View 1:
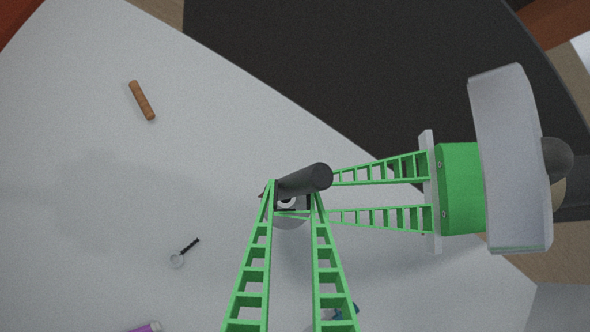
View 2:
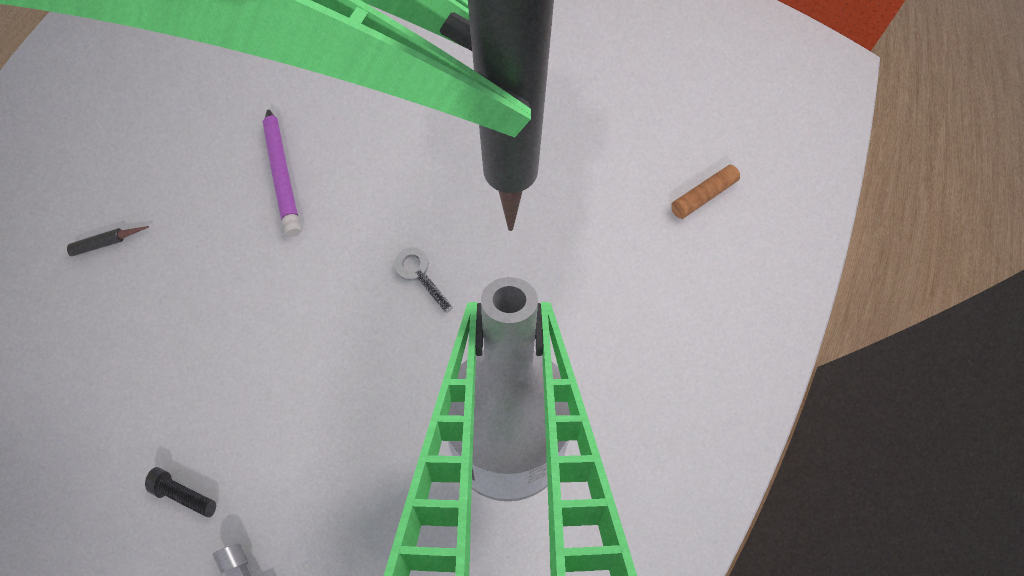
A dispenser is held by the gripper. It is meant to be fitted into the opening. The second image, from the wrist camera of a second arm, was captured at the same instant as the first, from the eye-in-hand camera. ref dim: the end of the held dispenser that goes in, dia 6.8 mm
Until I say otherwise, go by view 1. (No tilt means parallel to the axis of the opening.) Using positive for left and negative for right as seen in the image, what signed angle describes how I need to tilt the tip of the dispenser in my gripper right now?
-21°

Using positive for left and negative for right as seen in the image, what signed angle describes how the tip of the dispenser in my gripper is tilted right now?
21°

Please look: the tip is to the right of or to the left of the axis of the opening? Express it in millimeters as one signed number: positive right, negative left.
-17

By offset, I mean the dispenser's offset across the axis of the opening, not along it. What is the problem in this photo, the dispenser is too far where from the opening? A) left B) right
A

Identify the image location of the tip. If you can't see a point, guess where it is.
(258, 196)

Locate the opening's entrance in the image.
(285, 197)

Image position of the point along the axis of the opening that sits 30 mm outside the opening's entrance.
(284, 192)

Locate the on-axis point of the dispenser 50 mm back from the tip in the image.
(285, 187)

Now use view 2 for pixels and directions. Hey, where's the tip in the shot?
(510, 228)

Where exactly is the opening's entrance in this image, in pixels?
(509, 299)

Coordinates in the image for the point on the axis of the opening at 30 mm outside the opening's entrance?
(510, 209)

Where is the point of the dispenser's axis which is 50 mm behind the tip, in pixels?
(510, 113)

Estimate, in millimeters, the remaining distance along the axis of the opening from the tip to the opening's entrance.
7 mm

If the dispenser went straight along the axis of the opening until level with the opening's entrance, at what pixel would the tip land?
(510, 246)

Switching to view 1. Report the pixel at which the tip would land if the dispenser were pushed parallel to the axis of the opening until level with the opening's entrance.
(259, 197)
